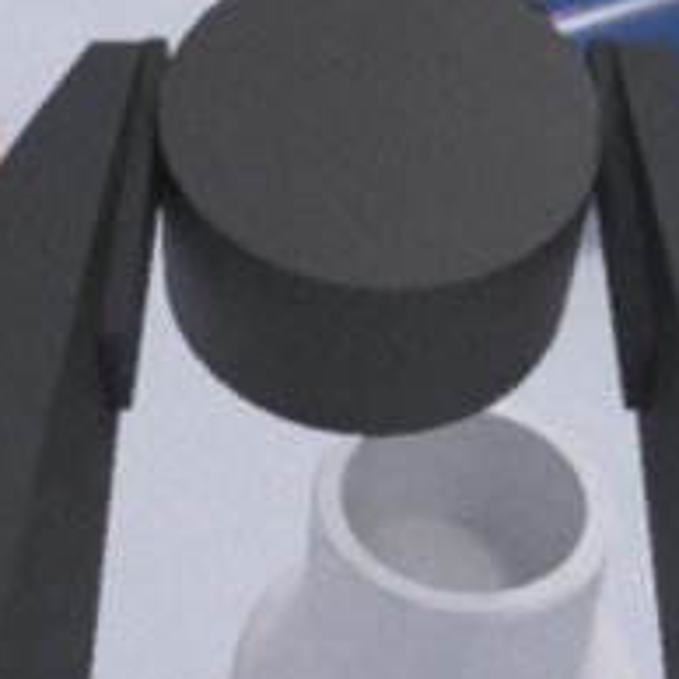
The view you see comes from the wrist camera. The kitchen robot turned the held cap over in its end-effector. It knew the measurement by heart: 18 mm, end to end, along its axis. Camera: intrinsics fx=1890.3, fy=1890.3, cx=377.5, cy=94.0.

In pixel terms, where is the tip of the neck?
(463, 495)

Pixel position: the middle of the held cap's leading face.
(366, 264)

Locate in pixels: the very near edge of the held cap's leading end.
(340, 437)

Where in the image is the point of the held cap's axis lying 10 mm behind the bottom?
(374, 182)

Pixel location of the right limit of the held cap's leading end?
(567, 290)

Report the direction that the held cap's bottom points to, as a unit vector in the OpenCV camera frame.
[-0.07, 0.67, 0.74]

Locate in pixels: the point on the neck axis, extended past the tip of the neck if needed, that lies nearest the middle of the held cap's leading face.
(495, 268)

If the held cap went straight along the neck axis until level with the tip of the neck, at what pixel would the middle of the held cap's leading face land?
(345, 493)

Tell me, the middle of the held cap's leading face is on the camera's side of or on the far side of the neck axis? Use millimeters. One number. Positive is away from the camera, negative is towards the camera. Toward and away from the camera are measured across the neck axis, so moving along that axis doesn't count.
-1.4

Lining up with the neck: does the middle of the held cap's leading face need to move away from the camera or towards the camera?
away

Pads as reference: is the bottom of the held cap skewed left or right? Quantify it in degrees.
4° left

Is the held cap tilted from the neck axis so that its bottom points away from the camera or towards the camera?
away
